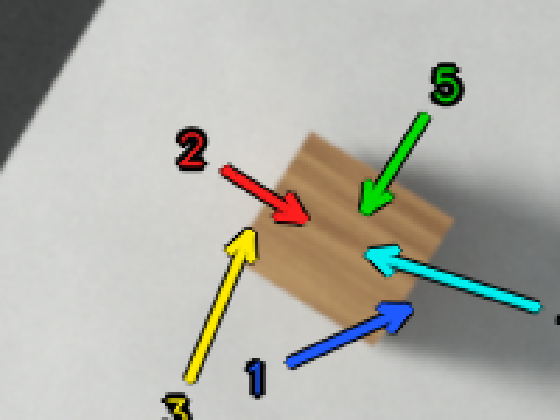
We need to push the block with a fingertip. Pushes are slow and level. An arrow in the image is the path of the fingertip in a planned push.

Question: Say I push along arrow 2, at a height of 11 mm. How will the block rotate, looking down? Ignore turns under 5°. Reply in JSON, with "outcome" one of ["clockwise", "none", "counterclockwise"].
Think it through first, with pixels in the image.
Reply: The push goes from (226, 170) to (302, 218).
In the image, it goes mostly right.
The center of mass is at (343, 241).
The push's line passes through the center of mass.
Pushing right, through the center of mass, slides it with almost no turn.
Answer: {"outcome": "none"}
